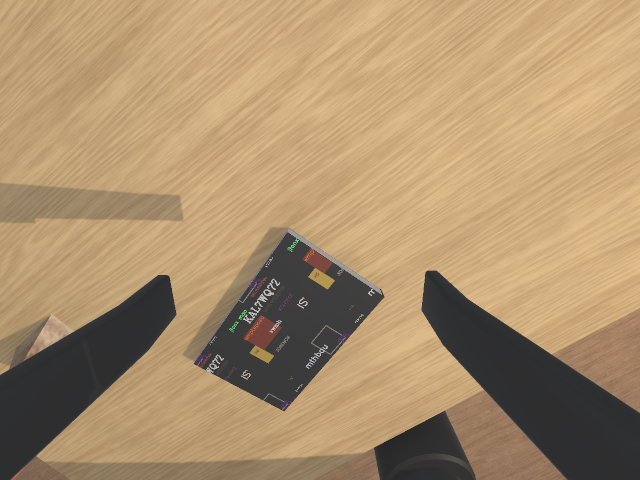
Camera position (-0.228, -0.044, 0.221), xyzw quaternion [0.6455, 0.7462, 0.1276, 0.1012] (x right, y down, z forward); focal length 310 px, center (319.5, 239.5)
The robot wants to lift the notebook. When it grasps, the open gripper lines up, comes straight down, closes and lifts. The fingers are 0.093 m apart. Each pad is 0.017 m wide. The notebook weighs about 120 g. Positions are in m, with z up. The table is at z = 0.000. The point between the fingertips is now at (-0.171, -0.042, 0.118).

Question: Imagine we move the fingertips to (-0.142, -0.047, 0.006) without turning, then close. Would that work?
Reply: No.
